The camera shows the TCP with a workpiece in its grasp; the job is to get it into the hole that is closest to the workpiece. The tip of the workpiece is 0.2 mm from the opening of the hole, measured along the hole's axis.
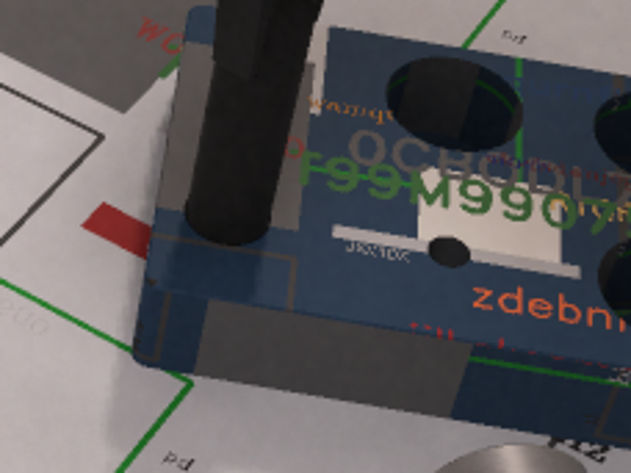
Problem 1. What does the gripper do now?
It's lined up and straight, so push it straight in.
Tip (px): (227, 214)
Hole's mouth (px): (227, 214)
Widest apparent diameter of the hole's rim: 88 px
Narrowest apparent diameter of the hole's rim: 61 px
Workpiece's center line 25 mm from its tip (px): (240, 152)
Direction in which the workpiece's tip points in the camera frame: [-0.11, 0.70, 0.70]
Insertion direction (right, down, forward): [-0.10, 0.70, 0.71]
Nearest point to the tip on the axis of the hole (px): (227, 213)
